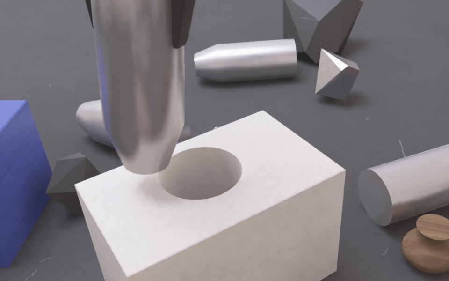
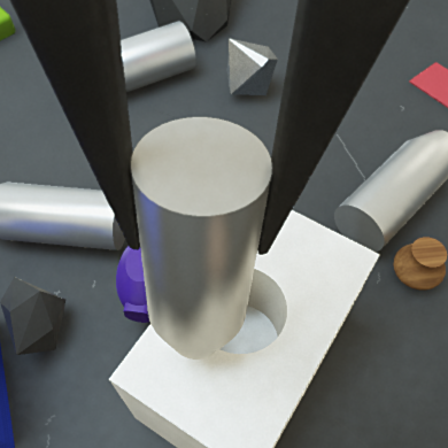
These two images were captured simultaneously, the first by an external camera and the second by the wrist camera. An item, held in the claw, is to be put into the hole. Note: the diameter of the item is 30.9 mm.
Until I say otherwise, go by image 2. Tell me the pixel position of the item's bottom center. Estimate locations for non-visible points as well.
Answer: (196, 334)
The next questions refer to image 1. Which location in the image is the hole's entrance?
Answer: (200, 171)
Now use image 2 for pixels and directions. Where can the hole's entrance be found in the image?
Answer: (239, 308)
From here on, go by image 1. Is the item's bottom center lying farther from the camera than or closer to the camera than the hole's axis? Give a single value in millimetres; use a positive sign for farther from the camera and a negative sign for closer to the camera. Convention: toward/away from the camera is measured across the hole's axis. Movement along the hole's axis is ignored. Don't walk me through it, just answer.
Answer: -3
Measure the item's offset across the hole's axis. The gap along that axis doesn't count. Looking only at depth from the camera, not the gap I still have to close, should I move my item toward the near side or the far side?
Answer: Toward the far side.
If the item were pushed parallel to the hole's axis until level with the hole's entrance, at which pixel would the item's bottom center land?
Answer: (150, 184)
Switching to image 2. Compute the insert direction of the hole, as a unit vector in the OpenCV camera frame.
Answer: [0.01, 0.51, 0.86]
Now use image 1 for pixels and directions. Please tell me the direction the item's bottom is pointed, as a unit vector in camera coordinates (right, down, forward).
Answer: [-0.04, 0.86, 0.50]
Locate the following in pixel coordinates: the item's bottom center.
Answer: (146, 161)
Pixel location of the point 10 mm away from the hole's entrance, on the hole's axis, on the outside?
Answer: (198, 152)
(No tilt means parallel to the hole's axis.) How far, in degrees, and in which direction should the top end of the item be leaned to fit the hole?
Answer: 7° to the left
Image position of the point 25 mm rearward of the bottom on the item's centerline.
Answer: (143, 106)
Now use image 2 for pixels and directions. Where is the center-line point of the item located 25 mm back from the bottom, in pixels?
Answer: (197, 296)
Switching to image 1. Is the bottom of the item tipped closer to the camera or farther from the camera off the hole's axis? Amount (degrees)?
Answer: 4° closer
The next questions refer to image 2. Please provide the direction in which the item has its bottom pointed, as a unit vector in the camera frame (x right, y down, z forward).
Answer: [-0.05, 0.61, 0.79]
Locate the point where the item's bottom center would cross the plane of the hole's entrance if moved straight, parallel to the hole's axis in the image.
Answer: (197, 346)
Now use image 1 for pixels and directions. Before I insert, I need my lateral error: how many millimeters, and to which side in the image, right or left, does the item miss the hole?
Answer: 21 mm, left
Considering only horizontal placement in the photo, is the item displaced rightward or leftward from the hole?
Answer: It's displaced leftward.
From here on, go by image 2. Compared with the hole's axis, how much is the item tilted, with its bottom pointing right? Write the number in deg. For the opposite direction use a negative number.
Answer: -3
